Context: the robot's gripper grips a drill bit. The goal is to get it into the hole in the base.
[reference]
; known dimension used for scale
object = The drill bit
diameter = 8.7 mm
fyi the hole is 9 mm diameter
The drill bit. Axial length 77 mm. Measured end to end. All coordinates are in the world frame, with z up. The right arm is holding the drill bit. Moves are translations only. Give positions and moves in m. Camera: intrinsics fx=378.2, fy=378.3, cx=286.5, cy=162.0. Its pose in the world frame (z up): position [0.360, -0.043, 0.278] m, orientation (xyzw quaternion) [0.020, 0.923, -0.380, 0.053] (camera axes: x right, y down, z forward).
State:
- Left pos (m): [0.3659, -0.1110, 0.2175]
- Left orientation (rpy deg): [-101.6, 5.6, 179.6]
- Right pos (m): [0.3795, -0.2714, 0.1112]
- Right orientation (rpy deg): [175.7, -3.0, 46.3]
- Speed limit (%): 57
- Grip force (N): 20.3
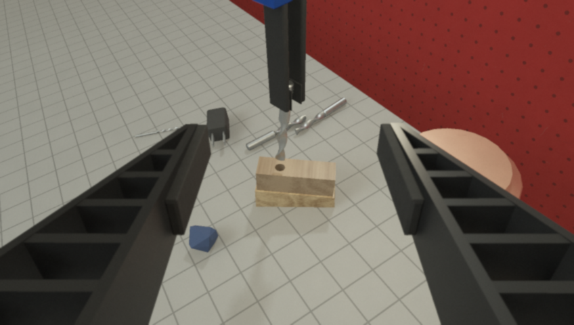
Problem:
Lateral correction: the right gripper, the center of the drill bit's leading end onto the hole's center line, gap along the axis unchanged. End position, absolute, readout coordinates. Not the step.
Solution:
[0.3795, -0.2715, 0.1112]
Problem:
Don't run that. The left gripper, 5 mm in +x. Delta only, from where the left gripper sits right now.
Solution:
[0.0050, 0.0000, 0.0000]
